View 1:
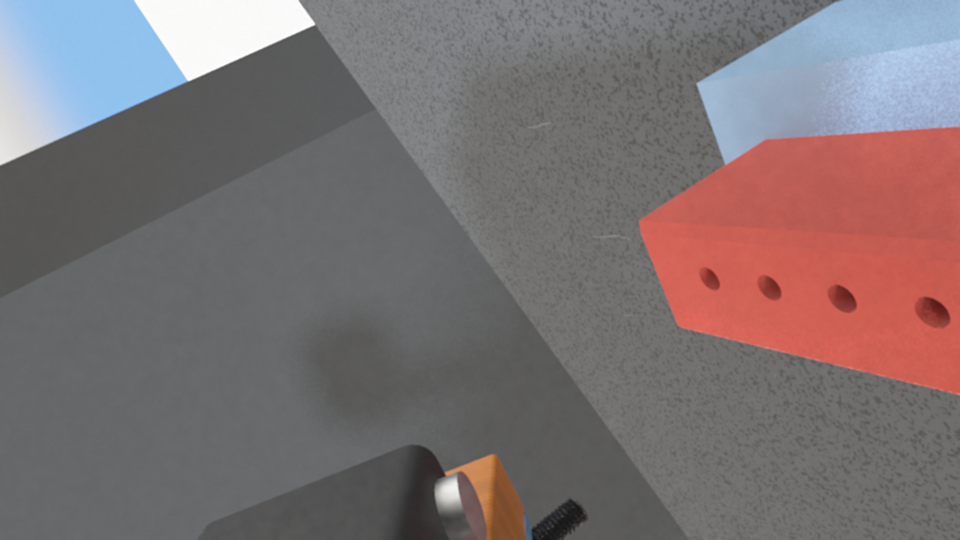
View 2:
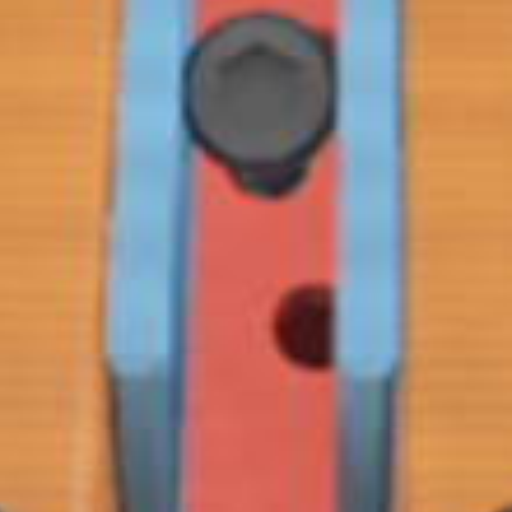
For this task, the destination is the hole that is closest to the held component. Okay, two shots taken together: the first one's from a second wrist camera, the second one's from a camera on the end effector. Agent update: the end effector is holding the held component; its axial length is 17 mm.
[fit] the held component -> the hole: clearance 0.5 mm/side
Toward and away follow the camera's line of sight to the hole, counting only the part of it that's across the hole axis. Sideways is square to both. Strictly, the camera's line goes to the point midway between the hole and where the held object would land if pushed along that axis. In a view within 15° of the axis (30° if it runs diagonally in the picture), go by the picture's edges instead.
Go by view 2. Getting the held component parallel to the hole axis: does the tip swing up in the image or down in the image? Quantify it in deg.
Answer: down, 1°
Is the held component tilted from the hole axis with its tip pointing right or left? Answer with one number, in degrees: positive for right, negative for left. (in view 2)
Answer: 0
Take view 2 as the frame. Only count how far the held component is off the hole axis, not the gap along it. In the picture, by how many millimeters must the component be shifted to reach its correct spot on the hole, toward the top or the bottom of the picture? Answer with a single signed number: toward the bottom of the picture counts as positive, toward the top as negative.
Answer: +1.9 mm
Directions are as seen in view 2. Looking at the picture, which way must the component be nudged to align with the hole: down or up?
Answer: Down
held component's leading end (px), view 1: (579, 508)
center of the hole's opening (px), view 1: (841, 298)
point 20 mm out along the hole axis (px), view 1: (724, 390)
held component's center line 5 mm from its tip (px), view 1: (542, 537)
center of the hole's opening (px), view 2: (315, 326)
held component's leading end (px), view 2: (267, 159)
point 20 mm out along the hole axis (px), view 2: (319, 280)
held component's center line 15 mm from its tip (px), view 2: (260, 99)
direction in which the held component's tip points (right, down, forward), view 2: [0.01, 0.15, 0.99]
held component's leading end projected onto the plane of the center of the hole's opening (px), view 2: (273, 282)
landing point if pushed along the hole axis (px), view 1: (832, 309)
